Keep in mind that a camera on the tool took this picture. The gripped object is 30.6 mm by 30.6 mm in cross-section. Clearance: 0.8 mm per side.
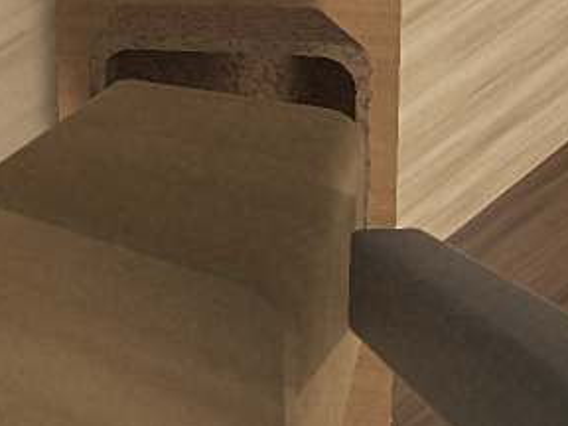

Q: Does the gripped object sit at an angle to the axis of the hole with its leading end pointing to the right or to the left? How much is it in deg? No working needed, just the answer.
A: Right, 18.8°
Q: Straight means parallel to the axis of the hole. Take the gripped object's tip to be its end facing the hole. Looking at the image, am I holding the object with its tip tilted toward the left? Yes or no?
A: No
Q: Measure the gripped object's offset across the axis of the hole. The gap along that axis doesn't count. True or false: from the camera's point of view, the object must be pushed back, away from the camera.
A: False
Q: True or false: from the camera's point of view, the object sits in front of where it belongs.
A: False
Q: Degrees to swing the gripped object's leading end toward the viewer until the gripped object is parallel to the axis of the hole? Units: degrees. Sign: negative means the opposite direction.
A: -2.4
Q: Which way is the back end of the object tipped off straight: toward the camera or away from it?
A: The back end is tipped away from the camera.
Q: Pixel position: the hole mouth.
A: (221, 167)
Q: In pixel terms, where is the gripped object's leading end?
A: (223, 206)
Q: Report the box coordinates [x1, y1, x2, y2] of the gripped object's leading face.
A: [111, 79, 359, 356]
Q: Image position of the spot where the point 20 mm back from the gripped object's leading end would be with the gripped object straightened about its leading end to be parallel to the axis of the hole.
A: (232, 295)
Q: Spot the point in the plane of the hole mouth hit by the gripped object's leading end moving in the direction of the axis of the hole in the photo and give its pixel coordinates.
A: (221, 181)
